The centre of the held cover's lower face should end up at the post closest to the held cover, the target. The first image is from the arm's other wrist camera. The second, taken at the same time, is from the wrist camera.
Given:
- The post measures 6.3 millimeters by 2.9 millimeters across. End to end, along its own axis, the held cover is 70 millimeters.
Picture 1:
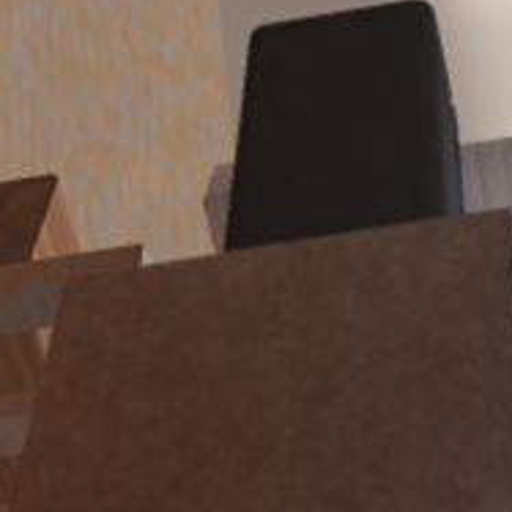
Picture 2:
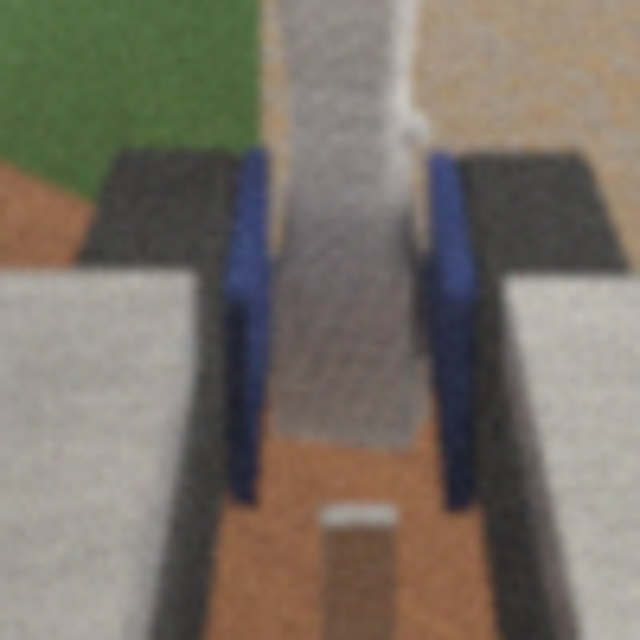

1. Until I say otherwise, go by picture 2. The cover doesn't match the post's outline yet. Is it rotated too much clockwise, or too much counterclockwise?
It's rotated too much clockwise.

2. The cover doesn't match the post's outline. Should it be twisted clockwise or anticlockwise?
anticlockwise

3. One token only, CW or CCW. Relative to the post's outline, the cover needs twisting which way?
CCW

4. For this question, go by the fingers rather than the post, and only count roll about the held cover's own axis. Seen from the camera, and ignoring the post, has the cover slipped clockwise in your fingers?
Yes

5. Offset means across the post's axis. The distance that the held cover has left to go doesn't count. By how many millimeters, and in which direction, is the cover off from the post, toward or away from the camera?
3.3 mm away from the camera
